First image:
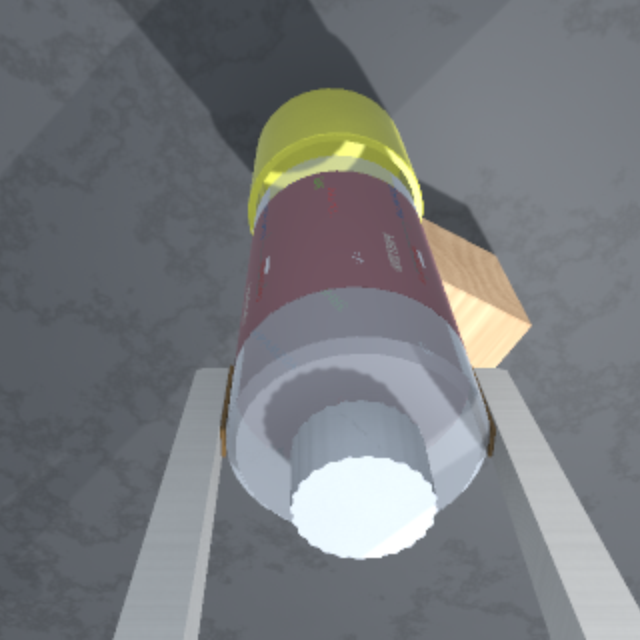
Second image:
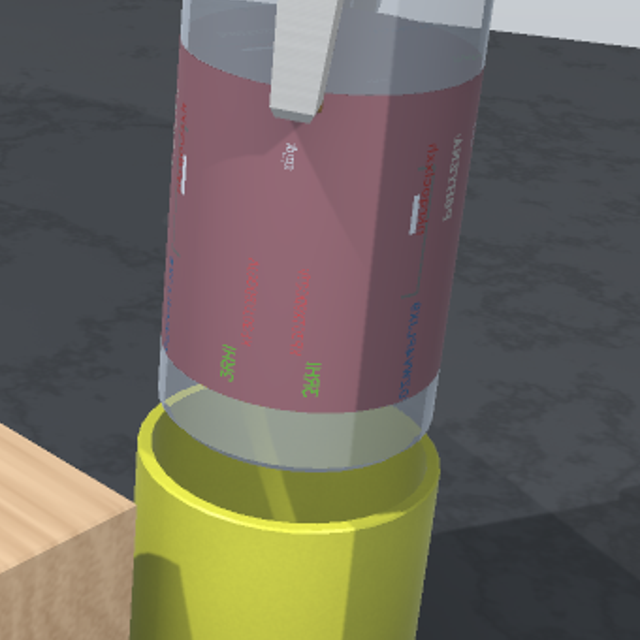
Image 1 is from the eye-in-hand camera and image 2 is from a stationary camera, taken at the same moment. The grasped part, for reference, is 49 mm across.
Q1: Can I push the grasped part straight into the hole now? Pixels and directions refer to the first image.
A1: Yes. It's lined up and straight, so push it straight in.
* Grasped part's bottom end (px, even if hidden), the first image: (336, 227)
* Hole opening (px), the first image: (335, 214)
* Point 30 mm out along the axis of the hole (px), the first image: (341, 267)
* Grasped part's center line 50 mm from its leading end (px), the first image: (346, 334)
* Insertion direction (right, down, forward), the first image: [0.00, -0.40, 0.92]
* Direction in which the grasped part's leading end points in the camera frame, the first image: [0.00, -0.40, 0.92]
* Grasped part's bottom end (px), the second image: (294, 405)
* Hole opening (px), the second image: (288, 446)
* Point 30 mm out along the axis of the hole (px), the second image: (304, 297)
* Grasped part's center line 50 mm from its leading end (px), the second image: (321, 142)
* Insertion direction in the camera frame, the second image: [-0.06, 0.90, 0.43]
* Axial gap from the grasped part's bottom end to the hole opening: 8 mm
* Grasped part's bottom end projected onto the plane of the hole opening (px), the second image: (289, 445)
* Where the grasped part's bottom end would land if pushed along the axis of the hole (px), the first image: (334, 214)
